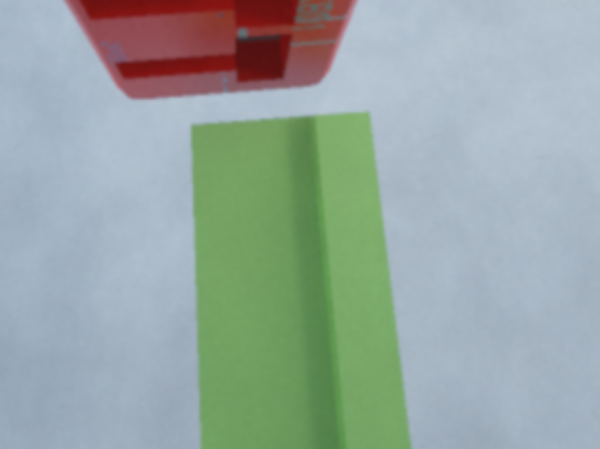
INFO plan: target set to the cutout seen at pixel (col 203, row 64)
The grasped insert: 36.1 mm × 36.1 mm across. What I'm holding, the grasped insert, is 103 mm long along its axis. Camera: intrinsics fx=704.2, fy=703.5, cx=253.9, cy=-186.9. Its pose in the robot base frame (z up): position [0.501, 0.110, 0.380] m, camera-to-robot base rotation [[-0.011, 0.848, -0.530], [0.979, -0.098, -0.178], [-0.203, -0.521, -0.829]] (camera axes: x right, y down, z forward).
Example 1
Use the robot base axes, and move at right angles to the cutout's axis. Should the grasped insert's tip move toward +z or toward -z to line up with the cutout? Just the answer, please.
+z
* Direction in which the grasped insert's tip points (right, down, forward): [-0.07, -0.92, 0.39]
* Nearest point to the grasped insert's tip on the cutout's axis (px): (205, 114)
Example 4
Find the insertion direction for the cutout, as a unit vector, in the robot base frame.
[-1.00, -0.09, -0.02]
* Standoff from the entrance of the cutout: 10.0 mm
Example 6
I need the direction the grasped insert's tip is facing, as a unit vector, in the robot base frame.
[-0.99, -0.05, 0.16]
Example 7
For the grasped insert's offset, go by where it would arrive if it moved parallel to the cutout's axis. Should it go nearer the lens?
Yes
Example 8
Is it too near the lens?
No
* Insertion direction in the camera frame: [-0.08, -0.83, 0.56]
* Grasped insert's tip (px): (274, 118)
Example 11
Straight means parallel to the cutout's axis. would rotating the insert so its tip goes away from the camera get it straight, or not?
yes
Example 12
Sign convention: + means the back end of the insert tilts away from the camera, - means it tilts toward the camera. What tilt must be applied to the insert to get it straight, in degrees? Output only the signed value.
-11
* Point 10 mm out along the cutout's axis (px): (205, 114)
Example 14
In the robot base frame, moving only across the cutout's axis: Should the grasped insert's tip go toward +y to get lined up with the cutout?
No
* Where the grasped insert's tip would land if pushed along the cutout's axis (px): (270, 71)
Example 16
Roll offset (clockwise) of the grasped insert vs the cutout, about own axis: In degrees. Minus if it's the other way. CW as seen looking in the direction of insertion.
0
